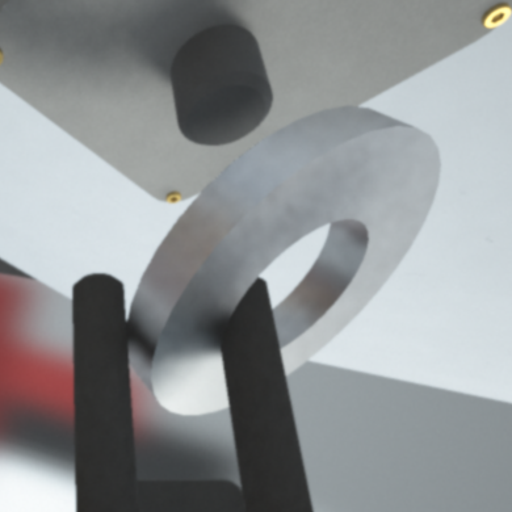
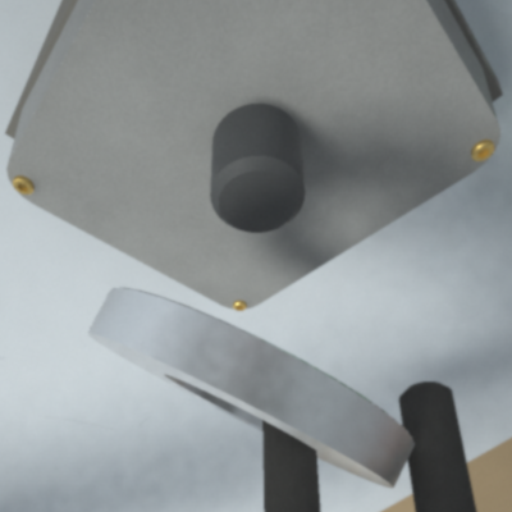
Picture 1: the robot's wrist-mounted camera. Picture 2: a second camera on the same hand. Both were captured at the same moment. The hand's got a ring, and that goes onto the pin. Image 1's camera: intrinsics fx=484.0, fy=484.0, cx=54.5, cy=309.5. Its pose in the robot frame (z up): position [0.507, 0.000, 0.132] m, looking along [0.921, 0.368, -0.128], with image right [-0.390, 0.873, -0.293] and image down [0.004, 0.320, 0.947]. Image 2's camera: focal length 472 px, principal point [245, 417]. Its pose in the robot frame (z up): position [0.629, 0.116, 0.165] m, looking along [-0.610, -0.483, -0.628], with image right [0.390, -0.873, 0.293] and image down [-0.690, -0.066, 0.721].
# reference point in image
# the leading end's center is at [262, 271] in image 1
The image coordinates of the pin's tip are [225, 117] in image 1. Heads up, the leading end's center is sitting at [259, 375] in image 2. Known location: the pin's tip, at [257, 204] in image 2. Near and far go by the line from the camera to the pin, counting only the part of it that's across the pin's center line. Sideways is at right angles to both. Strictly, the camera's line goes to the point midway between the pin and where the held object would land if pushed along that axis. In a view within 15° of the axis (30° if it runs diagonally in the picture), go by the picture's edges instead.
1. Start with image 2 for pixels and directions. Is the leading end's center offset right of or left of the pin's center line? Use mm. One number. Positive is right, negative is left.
0
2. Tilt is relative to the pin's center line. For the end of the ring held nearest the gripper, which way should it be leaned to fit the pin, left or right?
right
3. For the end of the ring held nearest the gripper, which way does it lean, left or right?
left
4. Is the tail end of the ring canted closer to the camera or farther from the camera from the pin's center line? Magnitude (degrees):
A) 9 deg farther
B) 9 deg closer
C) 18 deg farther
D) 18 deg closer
C
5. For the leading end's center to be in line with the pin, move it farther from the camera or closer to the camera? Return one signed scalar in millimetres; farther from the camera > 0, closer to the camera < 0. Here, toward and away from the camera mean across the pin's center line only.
-1
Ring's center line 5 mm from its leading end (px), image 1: [281, 286]
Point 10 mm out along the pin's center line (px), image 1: [232, 148]
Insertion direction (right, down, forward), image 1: [0.00, -0.89, 0.45]
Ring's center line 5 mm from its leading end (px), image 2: [248, 397]
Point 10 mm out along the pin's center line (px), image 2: [258, 238]
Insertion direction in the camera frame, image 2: [0.00, -0.93, 0.38]
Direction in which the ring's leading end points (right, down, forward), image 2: [0.45, -0.89, 0.05]
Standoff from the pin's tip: 44 mm
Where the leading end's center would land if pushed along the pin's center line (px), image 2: [257, 208]
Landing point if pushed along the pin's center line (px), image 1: [226, 113]
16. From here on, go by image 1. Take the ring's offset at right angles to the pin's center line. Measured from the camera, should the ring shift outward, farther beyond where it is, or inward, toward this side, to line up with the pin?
Outward
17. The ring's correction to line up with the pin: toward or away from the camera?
Away
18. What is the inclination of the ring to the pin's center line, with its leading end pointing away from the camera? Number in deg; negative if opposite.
4
